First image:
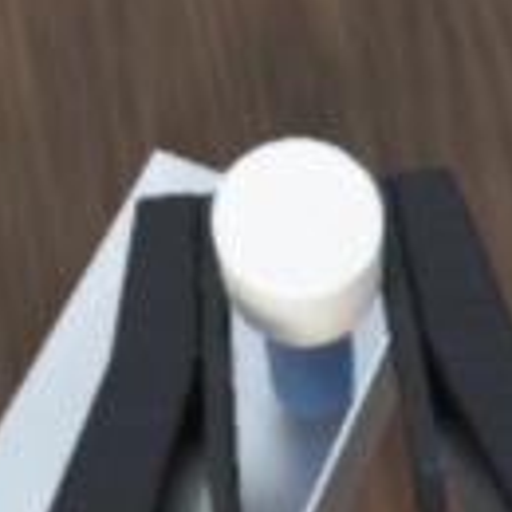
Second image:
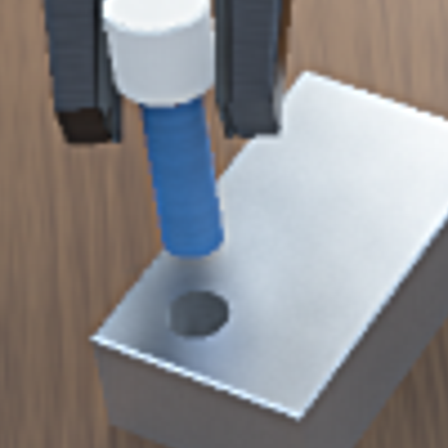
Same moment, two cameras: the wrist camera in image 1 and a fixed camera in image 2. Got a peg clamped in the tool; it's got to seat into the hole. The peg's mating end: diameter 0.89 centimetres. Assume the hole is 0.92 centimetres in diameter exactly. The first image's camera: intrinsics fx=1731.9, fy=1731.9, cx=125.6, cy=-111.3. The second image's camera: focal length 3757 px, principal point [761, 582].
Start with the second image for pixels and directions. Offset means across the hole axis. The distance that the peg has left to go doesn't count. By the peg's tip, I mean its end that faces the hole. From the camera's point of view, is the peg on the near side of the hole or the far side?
The far side.
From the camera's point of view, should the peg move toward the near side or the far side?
Toward the near side.
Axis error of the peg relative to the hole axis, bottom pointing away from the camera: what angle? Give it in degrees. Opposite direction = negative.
-7
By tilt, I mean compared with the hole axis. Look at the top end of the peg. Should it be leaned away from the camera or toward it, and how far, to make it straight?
Toward the camera, 7 degrees
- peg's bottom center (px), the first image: [311, 375]
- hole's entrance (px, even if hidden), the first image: [296, 287]
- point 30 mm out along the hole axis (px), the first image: [280, 139]
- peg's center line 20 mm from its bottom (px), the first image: [305, 307]
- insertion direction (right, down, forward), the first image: [0.13, 0.65, 0.75]
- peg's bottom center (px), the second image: [193, 238]
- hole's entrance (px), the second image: [197, 314]
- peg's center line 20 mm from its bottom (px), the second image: [175, 128]
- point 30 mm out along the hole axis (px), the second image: [170, 166]
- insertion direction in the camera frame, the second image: [0.01, 0.62, 0.79]
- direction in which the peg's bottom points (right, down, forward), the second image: [0.02, 0.71, 0.71]
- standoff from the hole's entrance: 3 mm
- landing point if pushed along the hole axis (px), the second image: [195, 253]
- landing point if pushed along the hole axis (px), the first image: [313, 388]
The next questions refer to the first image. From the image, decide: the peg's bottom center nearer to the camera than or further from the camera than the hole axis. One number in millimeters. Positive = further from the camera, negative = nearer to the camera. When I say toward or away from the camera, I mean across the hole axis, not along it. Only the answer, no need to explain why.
-12
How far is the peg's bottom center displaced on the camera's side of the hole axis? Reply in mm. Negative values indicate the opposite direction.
12
